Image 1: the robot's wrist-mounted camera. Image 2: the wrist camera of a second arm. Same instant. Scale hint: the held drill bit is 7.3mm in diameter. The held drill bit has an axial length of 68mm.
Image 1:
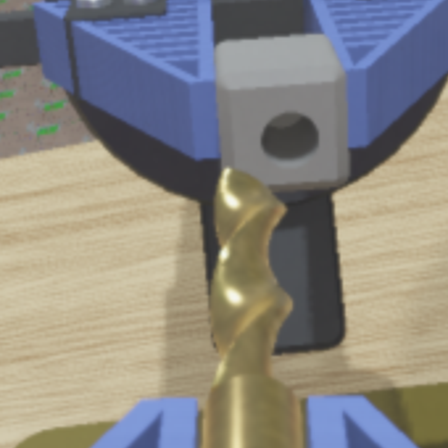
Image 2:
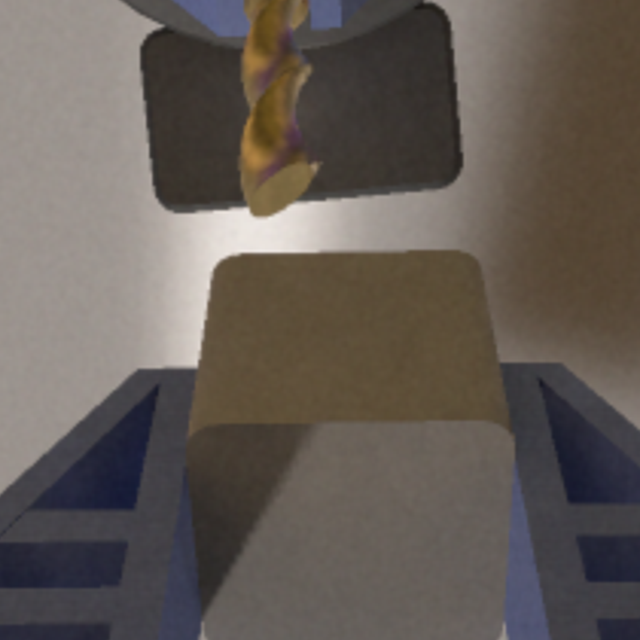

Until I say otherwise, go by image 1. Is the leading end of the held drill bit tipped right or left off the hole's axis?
right
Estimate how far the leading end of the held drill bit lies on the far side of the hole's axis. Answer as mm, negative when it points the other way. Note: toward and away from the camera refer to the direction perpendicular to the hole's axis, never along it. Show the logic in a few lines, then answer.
Image 1: leading end at [249, 191], hole at [290, 140]
Image 2: leading end at [281, 190], hole at [358, 338]
Let g be the gap along the axis, d the offset away from image 1's camera, and s the offset to the right in image 1
s ≈ -5.6 mm
In image 1 it looks 4.2 mm out along the axis: 0.33 g + 0.94 d + 0.06 s = 4.2
In image 2 it looks 12.8 mm out along the axis: 0.58 g + 0.81 d - 0.11 s = 12.8
Solving: g = 28.0 mm, d = -5.0 mm
Final answer: -5.0
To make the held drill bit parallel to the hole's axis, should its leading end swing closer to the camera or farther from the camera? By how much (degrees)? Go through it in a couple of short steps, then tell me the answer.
If it were straight, the held drill bit would be seen about 21° from end-on
It's seen about 26° from end-on
Its rear end leans 26 - 21 = 5° farther from the camera, so its leading end points closer to the camera
Final answer: farther, 5°
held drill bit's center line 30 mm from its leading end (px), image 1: [251, 354]
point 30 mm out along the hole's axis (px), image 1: [312, 232]
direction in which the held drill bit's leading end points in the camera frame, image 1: [0.02, -0.51, 0.86]
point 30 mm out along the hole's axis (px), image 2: [352, 134]
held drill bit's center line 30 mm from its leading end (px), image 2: [277, 36]
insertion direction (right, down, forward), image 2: [-0.01, 0.51, -0.86]
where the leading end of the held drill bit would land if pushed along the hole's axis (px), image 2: [266, 394]
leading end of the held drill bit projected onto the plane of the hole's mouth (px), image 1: [239, 110]
